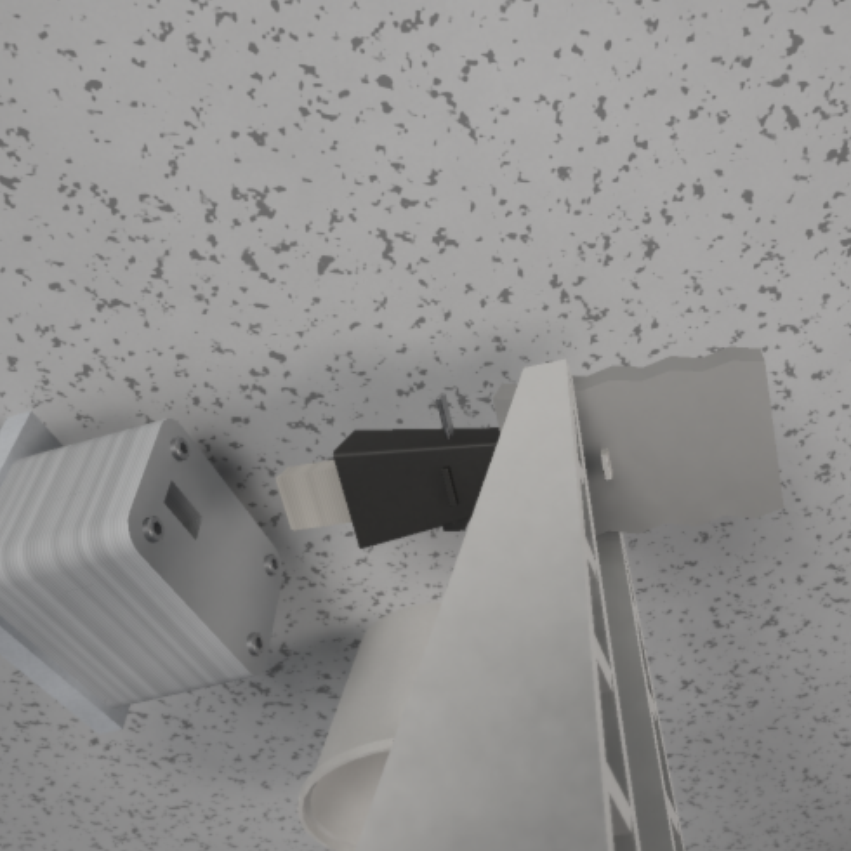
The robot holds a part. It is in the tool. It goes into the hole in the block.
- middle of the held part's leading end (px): (288, 498)
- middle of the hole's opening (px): (183, 510)
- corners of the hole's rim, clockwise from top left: (171, 479), (202, 517), (196, 540), (163, 502)
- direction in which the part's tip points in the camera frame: [-0.98, 0.15, 0.17]
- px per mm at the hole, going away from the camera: 3.1
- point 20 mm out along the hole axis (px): (289, 483)
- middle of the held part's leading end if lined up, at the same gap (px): (293, 482)
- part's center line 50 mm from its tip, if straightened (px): (576, 425)
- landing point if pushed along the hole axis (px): (177, 527)
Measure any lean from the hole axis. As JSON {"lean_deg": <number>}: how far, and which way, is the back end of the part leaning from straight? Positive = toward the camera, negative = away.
{"lean_deg": 1.7}
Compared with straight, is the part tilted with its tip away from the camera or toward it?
It's tilted with its tip away from the camera.
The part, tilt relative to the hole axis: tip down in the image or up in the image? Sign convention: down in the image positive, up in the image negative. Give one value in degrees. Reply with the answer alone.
-5.6
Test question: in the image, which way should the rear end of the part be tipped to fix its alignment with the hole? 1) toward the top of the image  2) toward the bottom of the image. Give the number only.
1
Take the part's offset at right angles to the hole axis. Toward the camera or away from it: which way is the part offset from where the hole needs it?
Toward
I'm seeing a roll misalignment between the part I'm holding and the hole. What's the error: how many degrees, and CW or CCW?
25.1° CW
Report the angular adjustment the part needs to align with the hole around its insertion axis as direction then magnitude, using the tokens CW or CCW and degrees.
CCW 25.1
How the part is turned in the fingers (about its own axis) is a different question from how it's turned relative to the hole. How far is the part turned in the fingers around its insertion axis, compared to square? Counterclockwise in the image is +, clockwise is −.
-25.2°
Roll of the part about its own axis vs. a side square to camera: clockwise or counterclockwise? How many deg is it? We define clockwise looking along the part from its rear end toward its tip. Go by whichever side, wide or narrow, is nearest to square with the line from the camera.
counterclockwise, 19.3°
